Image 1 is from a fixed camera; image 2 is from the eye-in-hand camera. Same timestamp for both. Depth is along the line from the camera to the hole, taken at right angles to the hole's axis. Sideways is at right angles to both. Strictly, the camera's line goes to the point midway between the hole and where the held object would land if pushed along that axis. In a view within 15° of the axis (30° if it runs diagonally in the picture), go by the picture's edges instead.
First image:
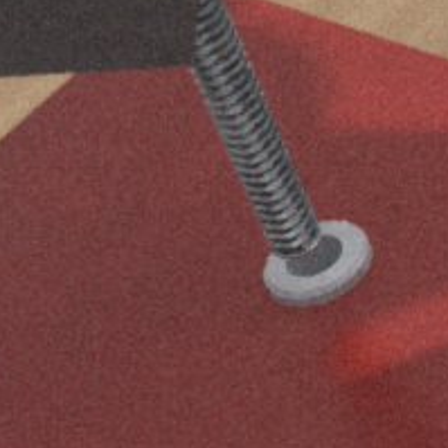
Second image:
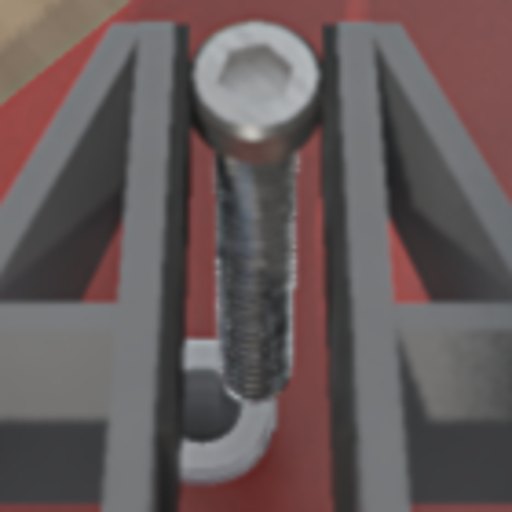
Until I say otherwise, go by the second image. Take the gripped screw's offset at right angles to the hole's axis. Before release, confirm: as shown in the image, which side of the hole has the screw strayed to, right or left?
Right
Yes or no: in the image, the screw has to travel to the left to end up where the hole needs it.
Yes
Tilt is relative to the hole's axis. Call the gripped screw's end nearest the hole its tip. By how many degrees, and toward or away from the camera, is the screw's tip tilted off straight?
2.1 degrees, toward the camera.
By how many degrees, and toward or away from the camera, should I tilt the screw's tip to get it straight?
2.1 degrees, away from the camera.
